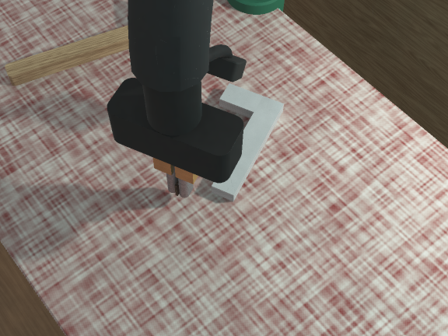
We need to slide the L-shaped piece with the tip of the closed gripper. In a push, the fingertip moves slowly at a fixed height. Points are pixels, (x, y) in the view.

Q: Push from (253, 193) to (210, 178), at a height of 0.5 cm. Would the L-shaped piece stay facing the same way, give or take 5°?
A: No.

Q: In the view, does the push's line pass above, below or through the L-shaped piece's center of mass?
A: Below it

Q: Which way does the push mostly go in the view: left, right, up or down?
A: left
